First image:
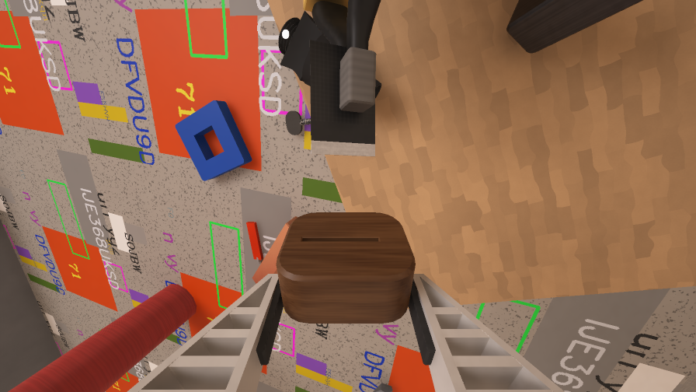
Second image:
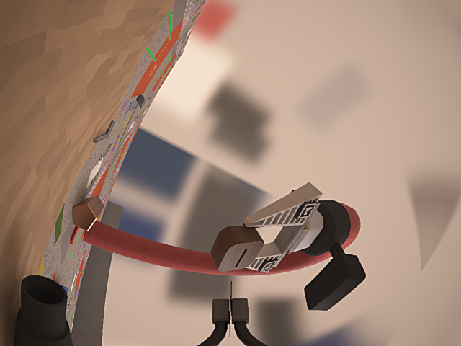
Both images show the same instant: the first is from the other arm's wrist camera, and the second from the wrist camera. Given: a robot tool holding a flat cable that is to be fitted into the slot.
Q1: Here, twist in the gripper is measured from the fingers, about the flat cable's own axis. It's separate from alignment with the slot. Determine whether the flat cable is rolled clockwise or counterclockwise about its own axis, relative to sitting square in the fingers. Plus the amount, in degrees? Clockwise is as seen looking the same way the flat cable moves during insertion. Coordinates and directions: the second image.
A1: 0°
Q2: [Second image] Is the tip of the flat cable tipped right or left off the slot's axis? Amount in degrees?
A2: 21° right
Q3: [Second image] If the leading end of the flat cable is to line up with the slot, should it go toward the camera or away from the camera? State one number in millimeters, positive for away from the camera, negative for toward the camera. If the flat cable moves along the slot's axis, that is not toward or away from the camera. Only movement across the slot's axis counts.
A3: 10
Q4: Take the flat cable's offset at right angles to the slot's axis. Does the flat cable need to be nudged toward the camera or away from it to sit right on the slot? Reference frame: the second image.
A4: Away from it
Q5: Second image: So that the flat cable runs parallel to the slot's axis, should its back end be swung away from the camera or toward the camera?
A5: Away
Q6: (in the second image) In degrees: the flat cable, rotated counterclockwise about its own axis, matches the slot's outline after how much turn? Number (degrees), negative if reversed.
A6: -19
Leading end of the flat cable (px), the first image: (344, 155)
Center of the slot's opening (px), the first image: (340, 239)
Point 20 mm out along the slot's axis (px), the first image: (339, 174)
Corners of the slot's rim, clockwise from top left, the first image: (302, 237), (378, 237), (379, 240), (301, 240)
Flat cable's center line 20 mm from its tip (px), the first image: (344, 91)
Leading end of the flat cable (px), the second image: (231, 284)
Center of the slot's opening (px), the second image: (240, 258)
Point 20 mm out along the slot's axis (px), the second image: (252, 280)
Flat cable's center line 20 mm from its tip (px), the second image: (230, 311)
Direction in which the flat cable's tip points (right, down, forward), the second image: [0.04, -0.44, 0.90]
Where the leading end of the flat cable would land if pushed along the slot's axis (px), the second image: (221, 260)
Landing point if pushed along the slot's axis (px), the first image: (344, 210)
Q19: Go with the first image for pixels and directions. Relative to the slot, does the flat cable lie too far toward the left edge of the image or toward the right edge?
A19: It lies too far toward the right edge.
